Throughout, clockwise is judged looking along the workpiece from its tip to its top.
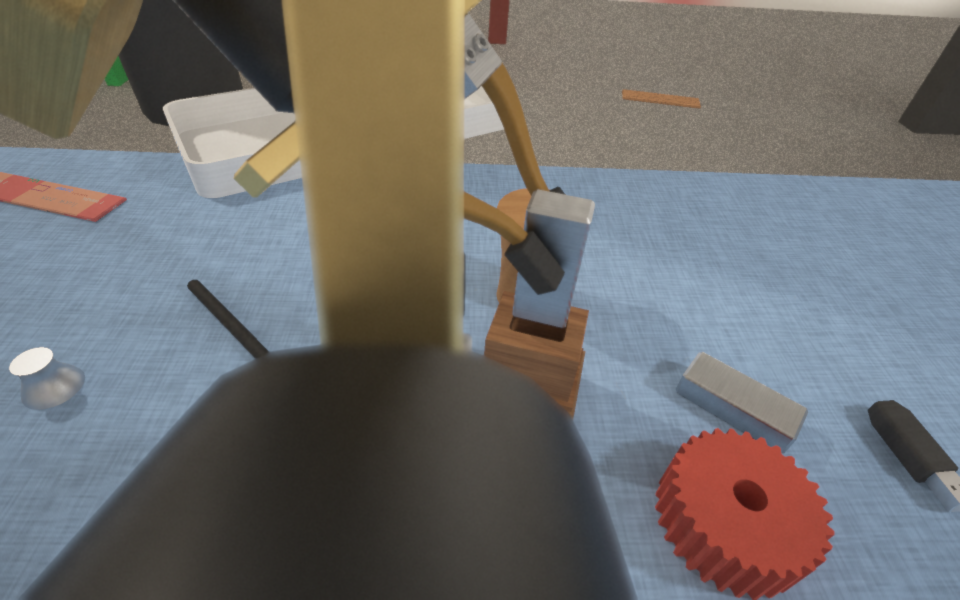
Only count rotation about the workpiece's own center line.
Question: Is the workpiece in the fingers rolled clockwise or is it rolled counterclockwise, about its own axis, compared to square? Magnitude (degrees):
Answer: 10 deg clockwise
